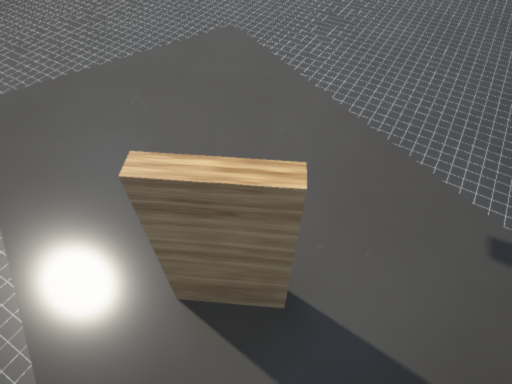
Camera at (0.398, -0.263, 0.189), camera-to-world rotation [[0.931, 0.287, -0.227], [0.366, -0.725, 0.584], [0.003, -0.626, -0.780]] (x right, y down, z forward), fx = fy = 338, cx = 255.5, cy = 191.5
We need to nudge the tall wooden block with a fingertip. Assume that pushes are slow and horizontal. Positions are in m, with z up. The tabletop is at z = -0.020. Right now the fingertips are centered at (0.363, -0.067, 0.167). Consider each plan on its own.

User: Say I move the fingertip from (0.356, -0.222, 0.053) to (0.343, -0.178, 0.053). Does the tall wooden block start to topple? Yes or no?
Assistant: Yes

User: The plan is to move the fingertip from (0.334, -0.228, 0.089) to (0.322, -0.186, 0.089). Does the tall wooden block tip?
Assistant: Yes.
